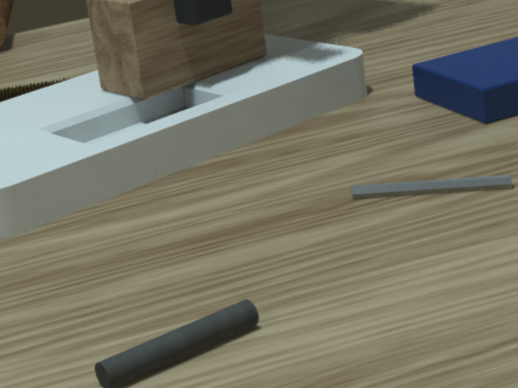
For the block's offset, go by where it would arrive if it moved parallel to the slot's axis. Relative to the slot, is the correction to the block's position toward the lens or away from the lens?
Toward the lens

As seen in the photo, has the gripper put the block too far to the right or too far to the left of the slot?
It has put it too far to the right.
